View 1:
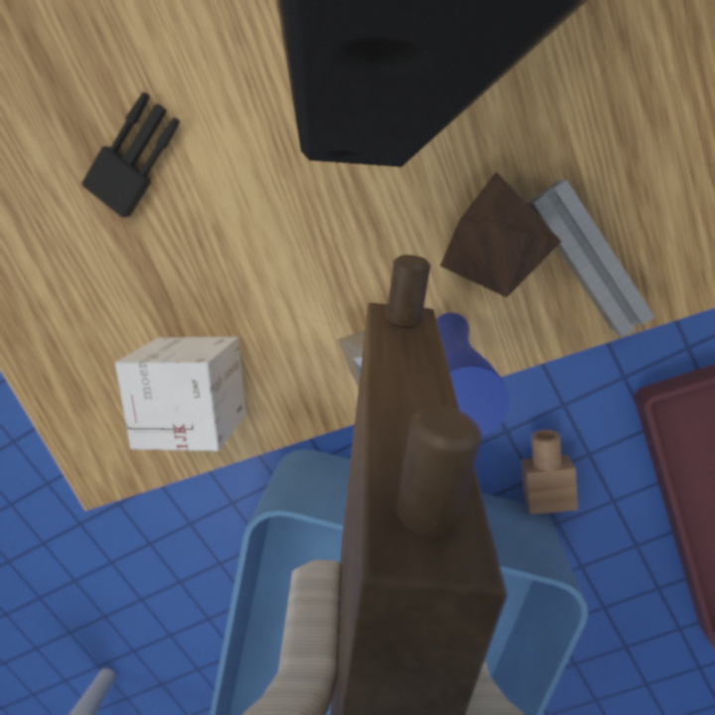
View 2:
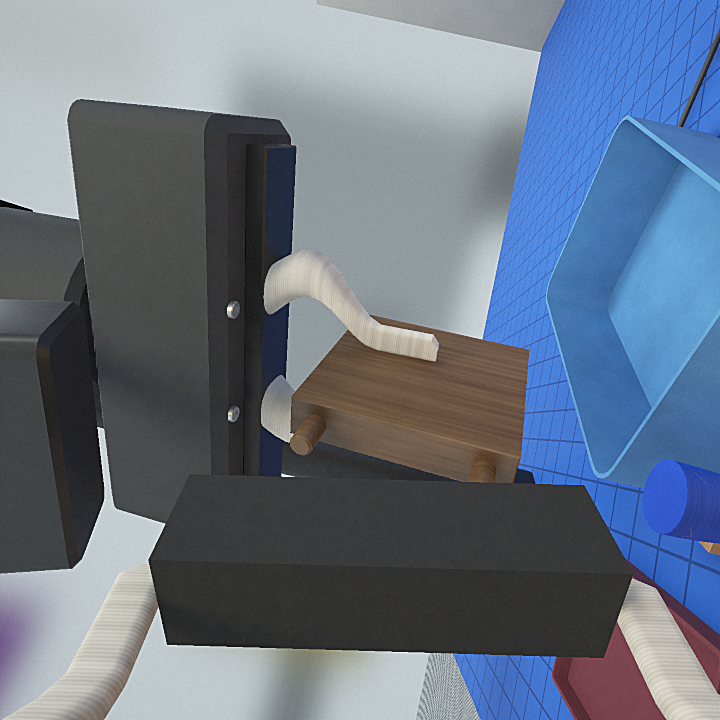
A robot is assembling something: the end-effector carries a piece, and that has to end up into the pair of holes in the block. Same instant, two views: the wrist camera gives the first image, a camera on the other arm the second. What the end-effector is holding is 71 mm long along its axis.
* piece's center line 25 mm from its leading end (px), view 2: (410,414)
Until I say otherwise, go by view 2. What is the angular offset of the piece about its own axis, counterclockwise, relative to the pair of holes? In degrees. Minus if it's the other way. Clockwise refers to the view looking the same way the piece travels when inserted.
4.8
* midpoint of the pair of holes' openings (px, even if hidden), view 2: (405,506)
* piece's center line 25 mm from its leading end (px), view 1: (397,477)
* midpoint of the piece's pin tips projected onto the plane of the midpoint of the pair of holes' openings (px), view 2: (388,541)
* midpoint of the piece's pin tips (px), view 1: (424,315)
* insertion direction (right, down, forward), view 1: [0.06, -0.98, -0.21]
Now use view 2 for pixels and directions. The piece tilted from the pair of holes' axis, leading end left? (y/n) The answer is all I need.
yes
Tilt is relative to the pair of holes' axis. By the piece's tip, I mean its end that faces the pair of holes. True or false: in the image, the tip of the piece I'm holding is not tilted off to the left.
False
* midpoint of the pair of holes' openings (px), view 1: (358,123)
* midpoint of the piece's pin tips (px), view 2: (385,471)
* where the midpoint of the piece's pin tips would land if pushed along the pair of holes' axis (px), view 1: (440,124)
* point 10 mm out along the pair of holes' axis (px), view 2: (403,471)
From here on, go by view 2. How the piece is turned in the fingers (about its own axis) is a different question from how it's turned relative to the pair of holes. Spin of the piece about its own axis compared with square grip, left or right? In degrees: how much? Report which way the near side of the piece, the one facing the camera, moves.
1.2 deg right
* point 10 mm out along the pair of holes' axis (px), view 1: (353,214)
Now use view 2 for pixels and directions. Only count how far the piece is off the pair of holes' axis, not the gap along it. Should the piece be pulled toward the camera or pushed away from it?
pulled
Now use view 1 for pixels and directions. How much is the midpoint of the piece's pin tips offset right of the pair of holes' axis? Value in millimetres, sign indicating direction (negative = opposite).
9
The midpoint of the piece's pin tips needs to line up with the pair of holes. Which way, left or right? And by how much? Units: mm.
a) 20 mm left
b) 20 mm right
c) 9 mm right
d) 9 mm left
d
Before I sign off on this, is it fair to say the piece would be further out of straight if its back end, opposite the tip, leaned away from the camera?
Yes
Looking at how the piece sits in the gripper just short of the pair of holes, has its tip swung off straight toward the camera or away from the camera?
Its tip has swung 16.5° toward the camera.
